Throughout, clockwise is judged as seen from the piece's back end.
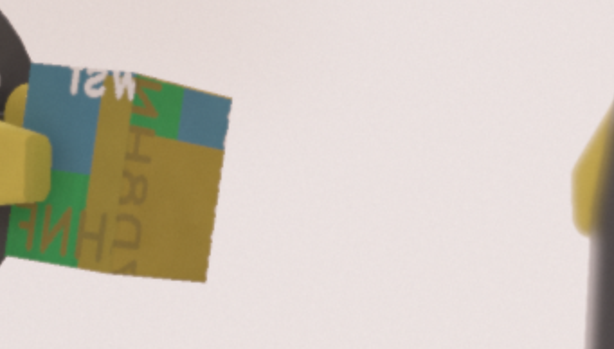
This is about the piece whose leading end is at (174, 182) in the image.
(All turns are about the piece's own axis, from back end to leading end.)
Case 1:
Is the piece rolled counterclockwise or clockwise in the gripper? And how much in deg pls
8 degrees counterclockwise

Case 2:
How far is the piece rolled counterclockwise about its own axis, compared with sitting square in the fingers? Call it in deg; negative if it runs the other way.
8
